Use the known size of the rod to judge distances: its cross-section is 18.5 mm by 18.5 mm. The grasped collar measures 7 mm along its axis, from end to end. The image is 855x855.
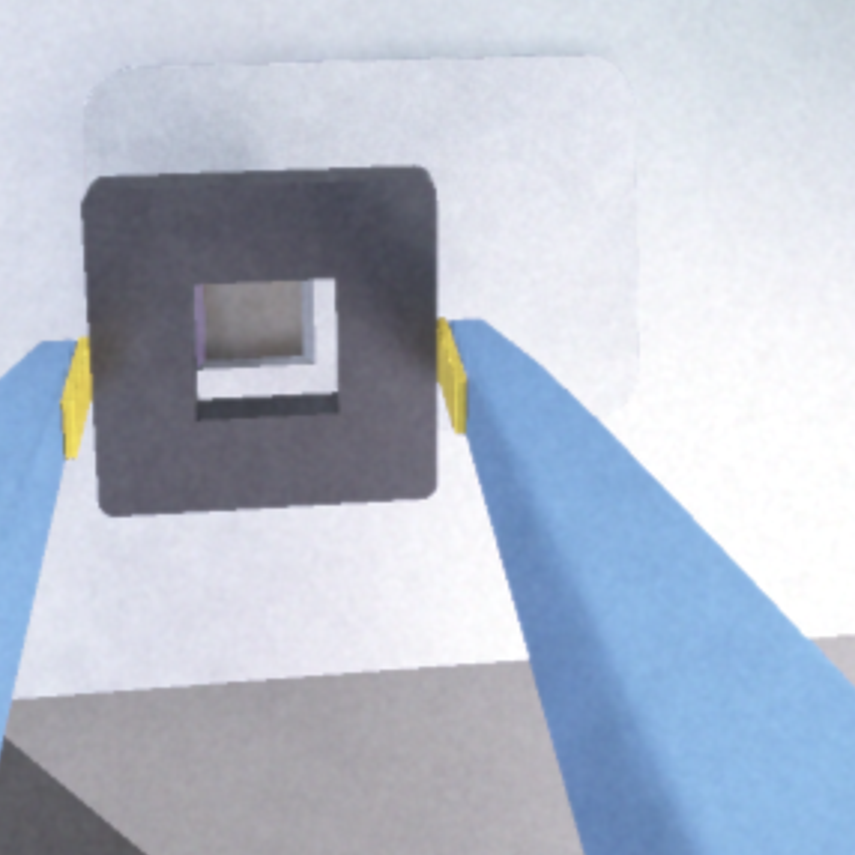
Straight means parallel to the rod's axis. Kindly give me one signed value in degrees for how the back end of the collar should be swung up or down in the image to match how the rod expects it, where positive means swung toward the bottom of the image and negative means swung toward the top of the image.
-9°
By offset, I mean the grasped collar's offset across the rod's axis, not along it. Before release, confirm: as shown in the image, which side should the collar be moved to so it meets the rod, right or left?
Left
